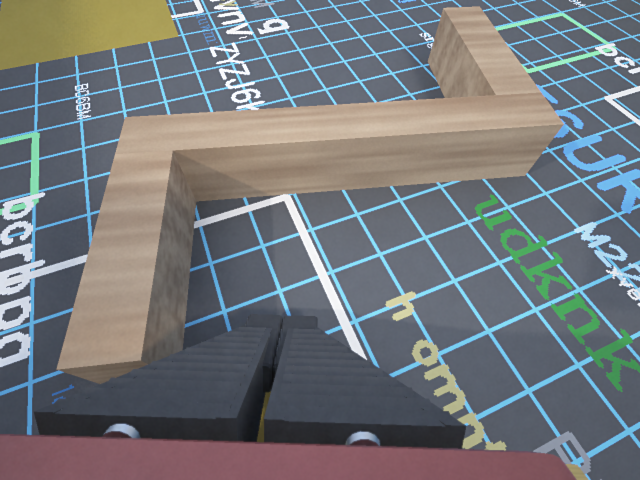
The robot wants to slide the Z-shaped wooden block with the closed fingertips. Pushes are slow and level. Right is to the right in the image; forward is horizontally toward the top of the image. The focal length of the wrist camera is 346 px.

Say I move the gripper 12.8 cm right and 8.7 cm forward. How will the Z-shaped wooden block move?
It slides along with almost no turn.
